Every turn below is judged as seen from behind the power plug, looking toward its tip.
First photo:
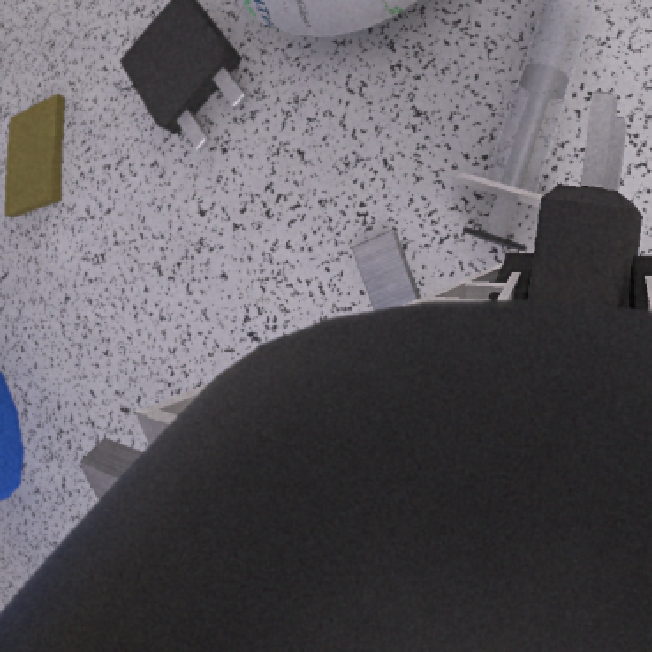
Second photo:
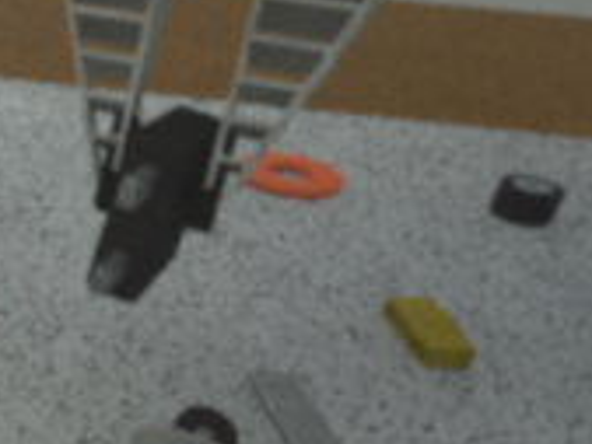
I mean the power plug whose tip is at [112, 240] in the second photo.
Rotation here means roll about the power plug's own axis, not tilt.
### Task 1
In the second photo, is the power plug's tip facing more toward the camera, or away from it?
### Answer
Toward

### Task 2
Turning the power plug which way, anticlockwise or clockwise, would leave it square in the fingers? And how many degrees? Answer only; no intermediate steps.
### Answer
Clockwise, 7 degrees
